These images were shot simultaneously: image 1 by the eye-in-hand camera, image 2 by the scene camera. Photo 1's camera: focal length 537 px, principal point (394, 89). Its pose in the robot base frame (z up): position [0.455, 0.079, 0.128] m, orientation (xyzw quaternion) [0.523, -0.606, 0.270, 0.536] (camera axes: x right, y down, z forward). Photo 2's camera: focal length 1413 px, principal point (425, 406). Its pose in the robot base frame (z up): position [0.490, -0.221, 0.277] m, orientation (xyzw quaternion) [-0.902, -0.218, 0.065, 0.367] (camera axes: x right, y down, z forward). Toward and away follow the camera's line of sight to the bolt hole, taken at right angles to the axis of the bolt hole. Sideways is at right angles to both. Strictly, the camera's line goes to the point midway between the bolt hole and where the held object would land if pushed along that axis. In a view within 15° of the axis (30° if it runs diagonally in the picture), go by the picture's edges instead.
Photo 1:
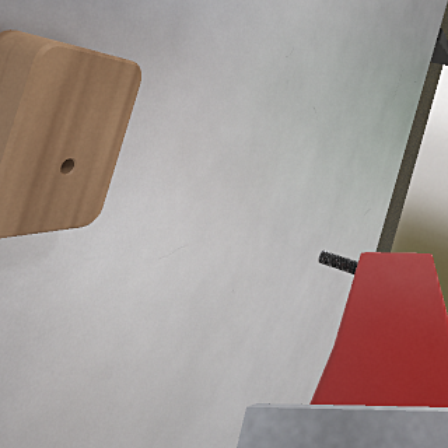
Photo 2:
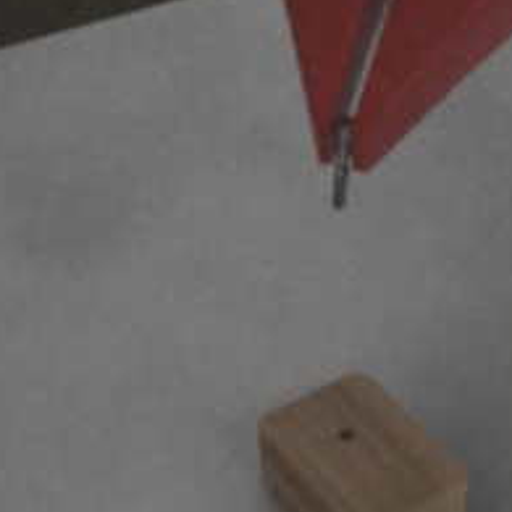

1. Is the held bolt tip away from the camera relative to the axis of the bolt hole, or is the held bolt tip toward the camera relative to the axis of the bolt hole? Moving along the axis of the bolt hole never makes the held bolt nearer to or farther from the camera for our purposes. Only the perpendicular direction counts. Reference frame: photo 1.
away
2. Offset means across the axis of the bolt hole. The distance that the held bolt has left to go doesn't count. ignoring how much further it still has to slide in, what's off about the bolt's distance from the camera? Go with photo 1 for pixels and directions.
it's too far
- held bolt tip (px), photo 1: (321, 256)
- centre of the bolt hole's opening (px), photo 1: (68, 166)
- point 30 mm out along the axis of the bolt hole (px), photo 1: (162, 200)
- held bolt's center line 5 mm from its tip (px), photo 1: (341, 263)
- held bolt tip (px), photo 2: (338, 205)
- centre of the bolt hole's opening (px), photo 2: (344, 433)
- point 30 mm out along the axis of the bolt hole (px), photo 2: (344, 347)
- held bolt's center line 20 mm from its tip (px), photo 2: (345, 127)
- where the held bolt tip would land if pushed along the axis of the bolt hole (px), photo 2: (338, 435)
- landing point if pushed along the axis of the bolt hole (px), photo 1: (73, 167)
